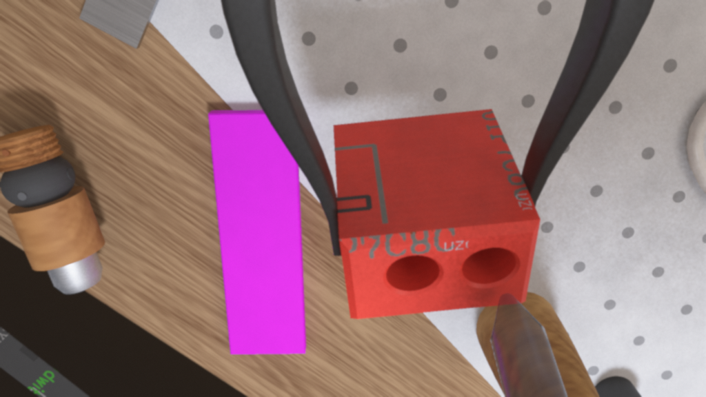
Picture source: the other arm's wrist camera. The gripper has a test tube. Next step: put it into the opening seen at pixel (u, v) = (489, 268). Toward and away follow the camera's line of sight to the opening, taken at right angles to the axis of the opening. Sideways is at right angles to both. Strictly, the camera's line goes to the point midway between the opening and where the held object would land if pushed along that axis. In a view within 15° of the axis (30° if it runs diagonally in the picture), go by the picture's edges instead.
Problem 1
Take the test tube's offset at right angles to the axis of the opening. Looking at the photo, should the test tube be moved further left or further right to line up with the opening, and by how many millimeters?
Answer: Further left, 1.9 mm

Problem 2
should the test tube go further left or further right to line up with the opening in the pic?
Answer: further left

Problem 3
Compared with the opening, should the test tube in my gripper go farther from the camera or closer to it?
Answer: It should go closer to the camera.

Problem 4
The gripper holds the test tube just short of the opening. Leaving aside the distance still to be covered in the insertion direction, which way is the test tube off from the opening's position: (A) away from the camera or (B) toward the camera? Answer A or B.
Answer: A

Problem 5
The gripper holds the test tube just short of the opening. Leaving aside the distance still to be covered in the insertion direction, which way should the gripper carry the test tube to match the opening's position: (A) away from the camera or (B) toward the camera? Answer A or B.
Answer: B

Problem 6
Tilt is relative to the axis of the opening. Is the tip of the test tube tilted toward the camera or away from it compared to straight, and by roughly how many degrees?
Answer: Toward the camera, 1.8°

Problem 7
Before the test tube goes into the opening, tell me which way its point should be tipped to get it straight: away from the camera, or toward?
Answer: Away

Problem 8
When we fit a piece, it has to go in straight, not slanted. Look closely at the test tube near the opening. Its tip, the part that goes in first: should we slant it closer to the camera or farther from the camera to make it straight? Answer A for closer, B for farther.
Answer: B
